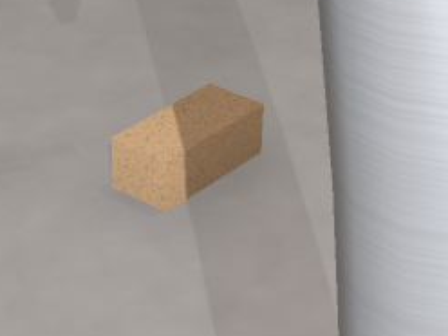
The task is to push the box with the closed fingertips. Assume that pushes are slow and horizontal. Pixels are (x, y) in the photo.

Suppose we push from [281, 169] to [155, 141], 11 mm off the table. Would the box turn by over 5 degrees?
Yes
